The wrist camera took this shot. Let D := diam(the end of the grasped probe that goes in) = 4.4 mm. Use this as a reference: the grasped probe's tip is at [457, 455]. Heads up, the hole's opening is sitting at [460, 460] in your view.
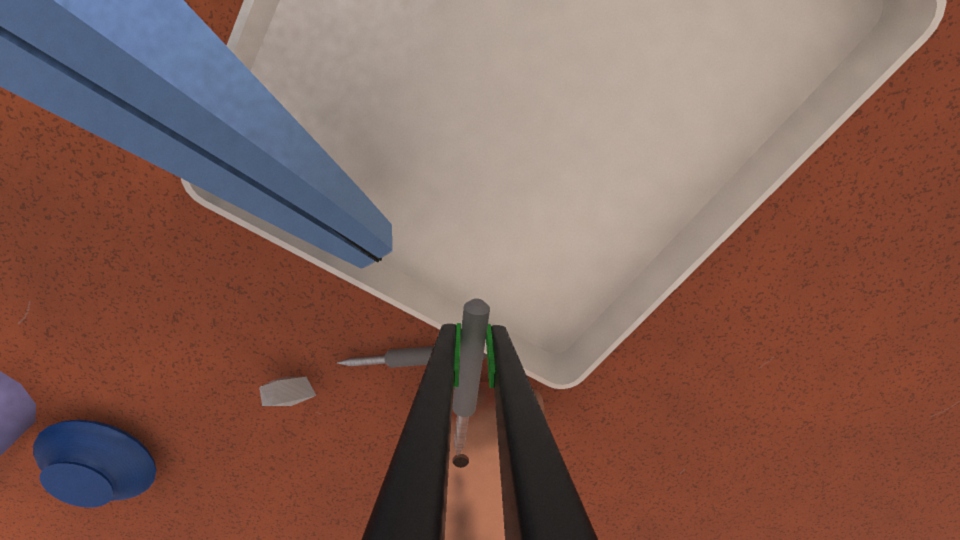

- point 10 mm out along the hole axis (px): [461, 443]
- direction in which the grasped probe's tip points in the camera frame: [-0.11, 0.87, 0.49]
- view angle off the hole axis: 39°
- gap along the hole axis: 4.6 mm
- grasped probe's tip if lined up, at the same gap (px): [461, 452]
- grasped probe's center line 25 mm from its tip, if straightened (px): [459, 409]
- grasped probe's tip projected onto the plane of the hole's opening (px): [457, 463]
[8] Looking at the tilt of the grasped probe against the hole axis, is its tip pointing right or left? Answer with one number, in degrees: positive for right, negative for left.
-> -4
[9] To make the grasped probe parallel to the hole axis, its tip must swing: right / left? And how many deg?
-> 4° right
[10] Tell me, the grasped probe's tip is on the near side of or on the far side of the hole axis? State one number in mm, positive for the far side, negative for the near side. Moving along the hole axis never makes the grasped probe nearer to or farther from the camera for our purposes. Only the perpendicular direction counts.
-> -1.5
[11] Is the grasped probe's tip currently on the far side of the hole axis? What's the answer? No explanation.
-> no
